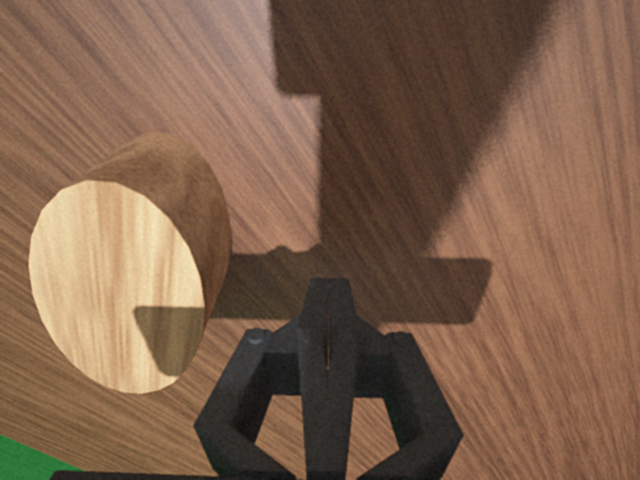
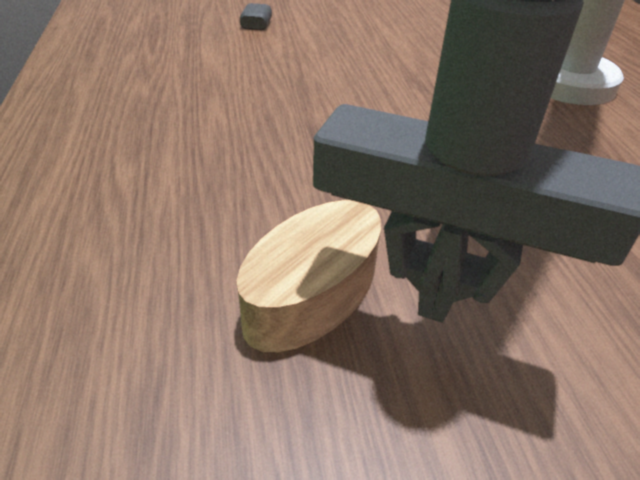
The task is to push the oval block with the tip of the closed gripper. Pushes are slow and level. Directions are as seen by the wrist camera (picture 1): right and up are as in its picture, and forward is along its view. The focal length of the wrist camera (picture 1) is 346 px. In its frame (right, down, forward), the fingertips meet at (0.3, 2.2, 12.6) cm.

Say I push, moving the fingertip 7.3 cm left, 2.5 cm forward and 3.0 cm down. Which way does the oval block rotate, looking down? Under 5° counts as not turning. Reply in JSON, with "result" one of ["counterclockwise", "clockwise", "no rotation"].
{"result": "clockwise"}
